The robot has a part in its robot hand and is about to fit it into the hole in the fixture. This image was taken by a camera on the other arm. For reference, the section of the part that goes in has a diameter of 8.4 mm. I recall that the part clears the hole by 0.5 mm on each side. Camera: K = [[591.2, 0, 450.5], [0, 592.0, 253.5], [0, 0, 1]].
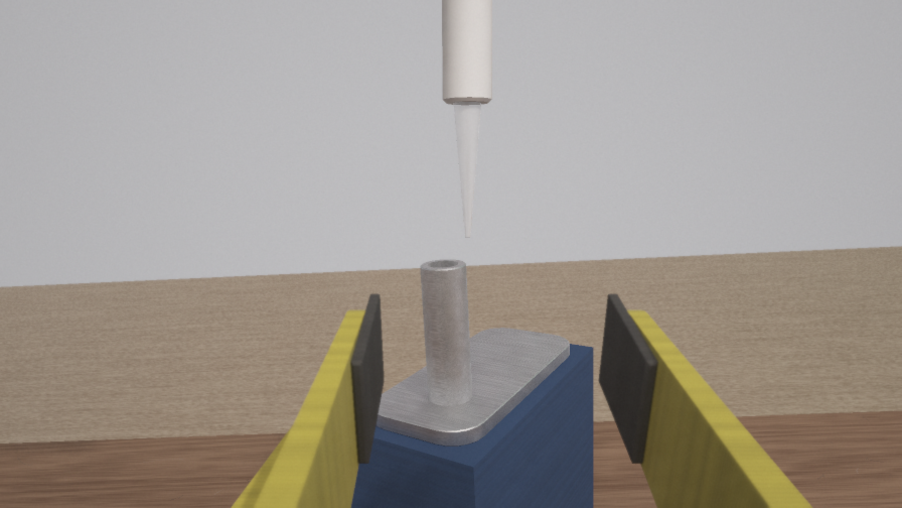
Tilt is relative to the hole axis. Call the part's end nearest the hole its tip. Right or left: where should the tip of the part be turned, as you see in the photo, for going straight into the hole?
right
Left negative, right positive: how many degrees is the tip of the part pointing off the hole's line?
-2.5°
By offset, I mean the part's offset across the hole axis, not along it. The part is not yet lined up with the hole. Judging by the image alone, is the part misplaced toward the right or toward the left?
Toward the right
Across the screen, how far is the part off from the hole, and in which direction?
8.1 mm to the right
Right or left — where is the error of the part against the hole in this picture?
Right
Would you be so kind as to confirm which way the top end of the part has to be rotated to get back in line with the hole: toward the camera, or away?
Toward
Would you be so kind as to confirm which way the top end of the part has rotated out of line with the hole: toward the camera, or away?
Away
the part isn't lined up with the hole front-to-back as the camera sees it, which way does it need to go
forward, toward the camera
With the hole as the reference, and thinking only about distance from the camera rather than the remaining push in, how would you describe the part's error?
Further from the camera than the target
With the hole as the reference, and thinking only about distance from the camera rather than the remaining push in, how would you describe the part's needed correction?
Closer to the camera
